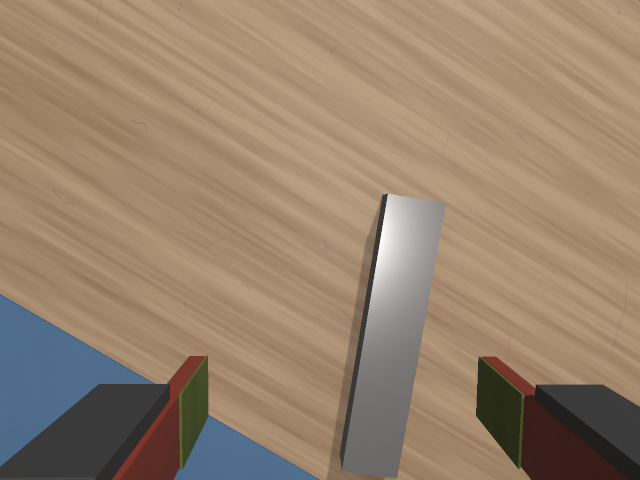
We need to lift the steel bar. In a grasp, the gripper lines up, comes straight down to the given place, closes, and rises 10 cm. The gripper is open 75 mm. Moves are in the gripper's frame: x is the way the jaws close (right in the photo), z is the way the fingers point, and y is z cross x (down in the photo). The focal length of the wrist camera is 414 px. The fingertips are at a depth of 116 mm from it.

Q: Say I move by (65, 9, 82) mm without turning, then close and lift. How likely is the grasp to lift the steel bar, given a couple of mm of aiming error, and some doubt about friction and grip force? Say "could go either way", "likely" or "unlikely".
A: unlikely

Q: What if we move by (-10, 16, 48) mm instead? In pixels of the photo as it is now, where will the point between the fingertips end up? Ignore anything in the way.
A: (307, 373)

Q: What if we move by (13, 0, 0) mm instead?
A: (390, 386)

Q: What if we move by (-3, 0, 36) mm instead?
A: (328, 344)

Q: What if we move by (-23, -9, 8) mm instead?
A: (264, 344)

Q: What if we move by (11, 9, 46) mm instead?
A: (362, 359)

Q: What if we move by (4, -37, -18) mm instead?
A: (369, 262)
